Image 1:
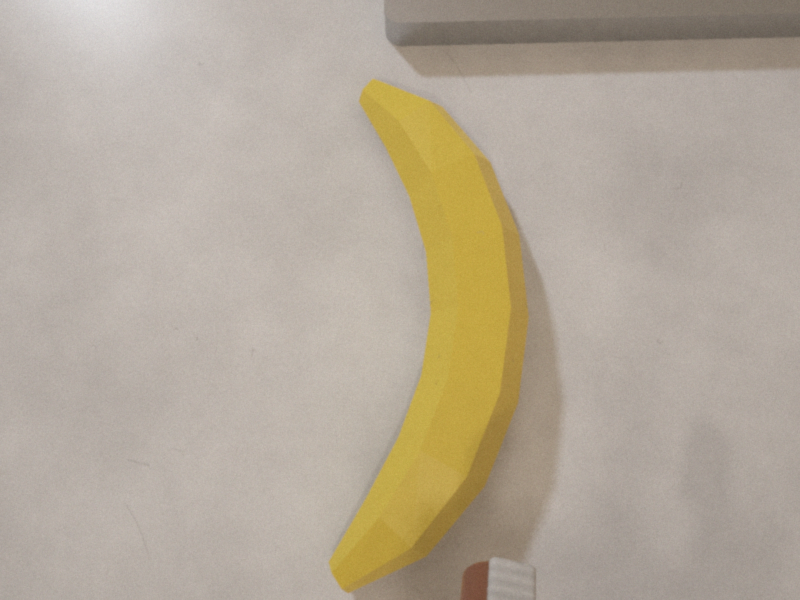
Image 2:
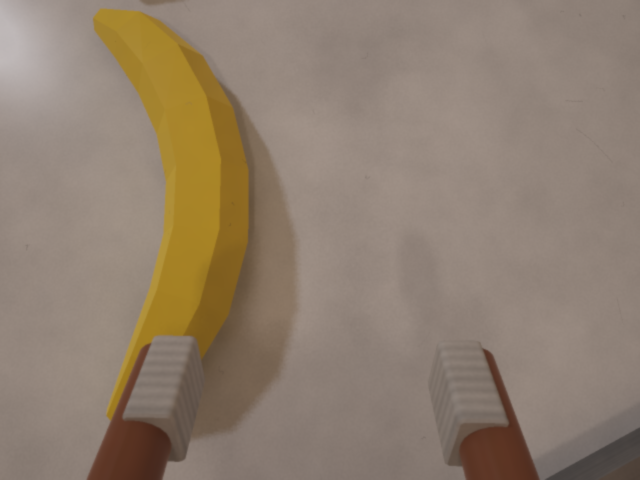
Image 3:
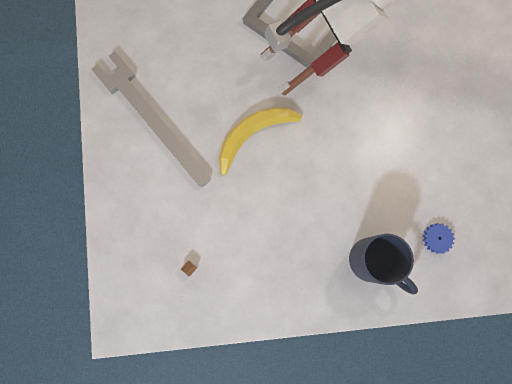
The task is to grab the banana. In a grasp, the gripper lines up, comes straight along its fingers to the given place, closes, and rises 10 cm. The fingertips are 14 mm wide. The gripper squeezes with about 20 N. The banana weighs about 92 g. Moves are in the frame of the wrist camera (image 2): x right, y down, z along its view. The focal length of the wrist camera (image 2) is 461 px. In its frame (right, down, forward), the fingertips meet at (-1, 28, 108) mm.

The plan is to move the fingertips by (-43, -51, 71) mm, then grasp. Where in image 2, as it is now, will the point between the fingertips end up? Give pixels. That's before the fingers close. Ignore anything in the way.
(208, 182)

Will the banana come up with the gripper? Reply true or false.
true

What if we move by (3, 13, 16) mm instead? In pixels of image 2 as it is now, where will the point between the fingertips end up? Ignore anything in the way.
(326, 392)

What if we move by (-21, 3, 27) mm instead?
(244, 345)

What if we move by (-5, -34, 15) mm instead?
(299, 218)

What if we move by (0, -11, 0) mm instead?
(316, 313)

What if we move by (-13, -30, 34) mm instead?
(274, 235)

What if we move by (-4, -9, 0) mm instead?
(301, 322)

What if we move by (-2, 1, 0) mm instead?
(306, 363)

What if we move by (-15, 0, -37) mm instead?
(216, 425)
